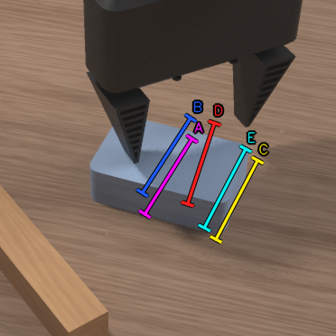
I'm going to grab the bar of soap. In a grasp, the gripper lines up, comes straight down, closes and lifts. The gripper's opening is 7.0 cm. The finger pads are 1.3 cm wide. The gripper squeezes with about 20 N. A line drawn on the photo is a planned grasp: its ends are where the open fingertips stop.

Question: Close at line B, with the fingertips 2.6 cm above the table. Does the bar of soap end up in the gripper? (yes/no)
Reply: no
